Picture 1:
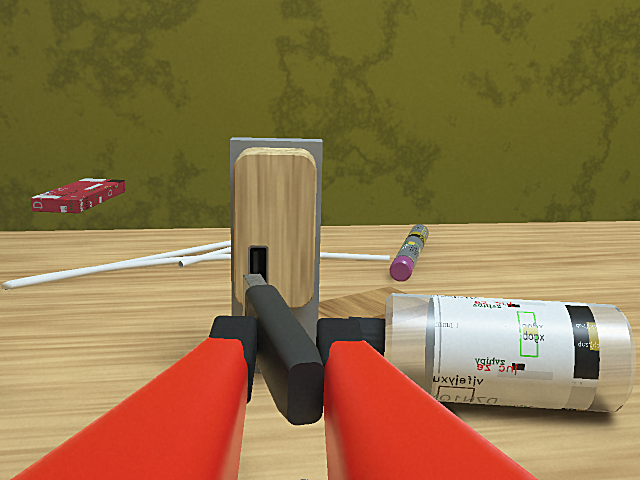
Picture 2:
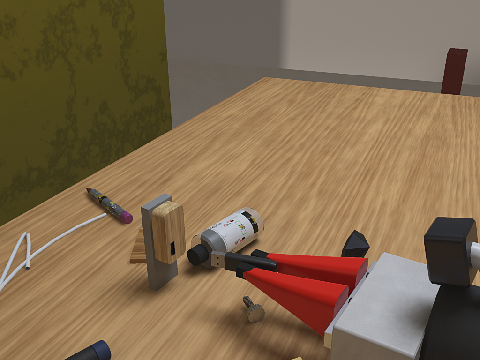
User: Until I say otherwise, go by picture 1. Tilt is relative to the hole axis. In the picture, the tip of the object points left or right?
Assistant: left
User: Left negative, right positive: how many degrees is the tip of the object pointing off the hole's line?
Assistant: -14°
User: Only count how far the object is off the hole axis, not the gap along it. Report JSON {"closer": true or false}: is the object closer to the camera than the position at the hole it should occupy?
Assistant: {"closer": true}
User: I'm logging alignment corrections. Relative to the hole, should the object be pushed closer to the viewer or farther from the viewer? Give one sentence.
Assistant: It should be pushed farther from the viewer.
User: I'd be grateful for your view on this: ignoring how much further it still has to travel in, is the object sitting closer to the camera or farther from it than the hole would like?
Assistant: closer
